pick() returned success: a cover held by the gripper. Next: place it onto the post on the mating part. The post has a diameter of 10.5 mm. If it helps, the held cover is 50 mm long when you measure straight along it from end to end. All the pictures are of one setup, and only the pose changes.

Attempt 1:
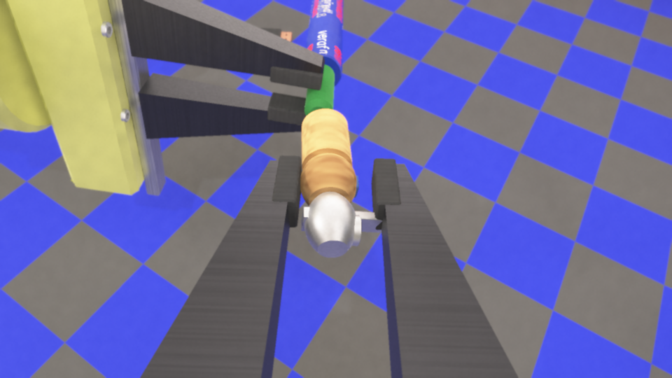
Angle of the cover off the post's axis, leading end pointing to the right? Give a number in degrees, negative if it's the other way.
-5
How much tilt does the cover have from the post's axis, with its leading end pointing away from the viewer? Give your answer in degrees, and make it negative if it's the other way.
-3
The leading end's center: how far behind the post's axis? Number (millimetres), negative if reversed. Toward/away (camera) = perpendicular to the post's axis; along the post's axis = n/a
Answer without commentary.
-2.9

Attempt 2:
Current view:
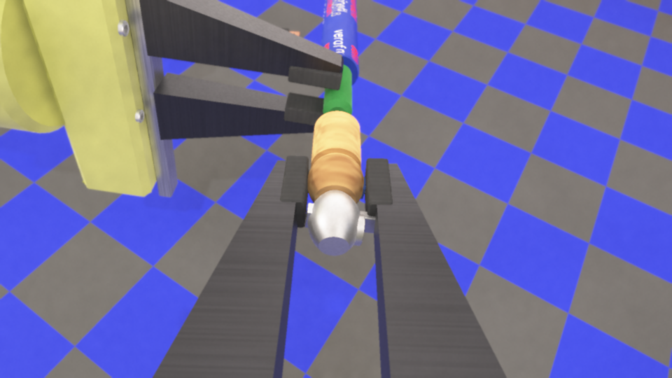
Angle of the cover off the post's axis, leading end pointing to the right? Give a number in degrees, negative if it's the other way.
0
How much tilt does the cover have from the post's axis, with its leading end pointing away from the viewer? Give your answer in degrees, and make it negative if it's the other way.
0
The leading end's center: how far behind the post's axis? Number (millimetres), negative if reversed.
0.0

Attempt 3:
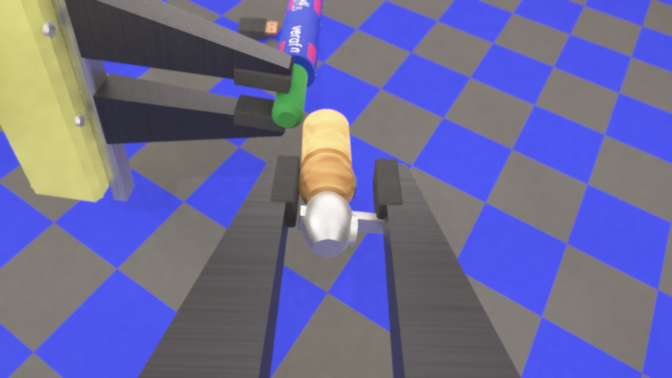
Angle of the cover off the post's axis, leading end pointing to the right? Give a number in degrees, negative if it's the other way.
-3
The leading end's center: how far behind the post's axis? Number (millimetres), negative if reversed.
0.9

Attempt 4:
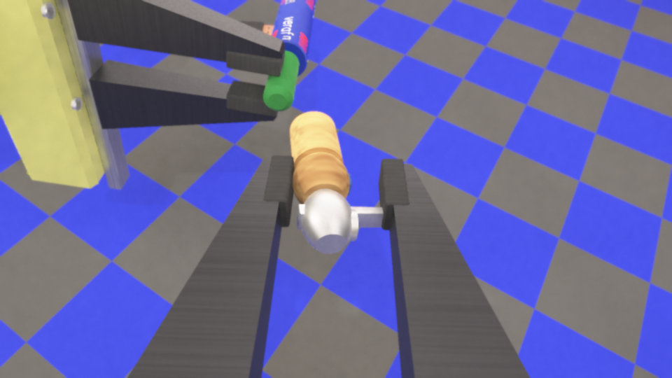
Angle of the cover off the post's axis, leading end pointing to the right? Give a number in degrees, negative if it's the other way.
-8
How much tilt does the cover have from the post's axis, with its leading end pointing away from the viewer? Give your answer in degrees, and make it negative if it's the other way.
3
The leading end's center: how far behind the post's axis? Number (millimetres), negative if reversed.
3.6

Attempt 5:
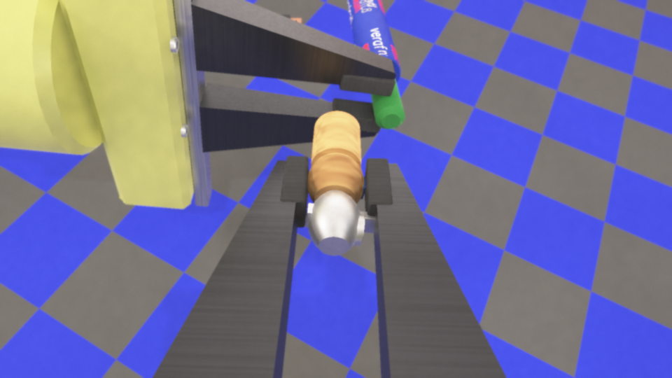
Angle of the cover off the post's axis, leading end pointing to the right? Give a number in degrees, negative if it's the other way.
4
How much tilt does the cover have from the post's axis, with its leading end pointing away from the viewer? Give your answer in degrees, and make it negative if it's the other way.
4
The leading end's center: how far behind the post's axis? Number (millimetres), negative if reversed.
-4.7

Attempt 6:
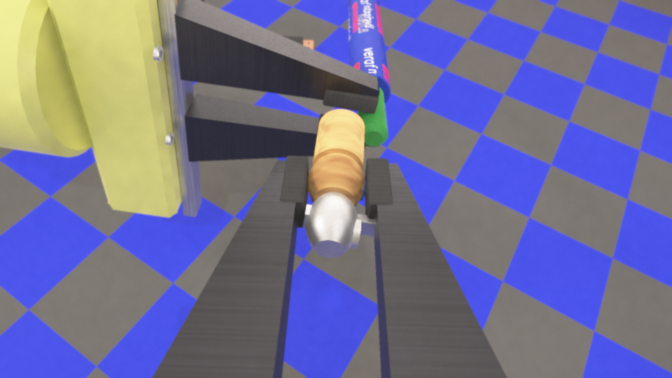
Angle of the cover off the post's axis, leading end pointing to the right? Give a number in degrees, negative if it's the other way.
3
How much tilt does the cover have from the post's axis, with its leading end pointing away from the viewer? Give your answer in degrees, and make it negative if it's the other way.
-2
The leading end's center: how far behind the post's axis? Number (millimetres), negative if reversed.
-5.9
